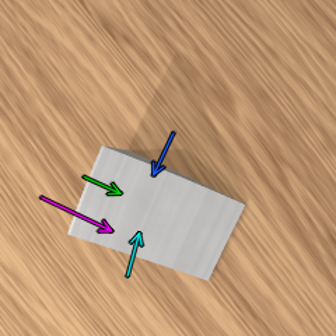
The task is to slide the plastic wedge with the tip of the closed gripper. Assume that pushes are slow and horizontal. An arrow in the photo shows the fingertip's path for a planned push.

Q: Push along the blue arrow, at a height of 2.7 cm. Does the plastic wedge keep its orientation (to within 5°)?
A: Yes.
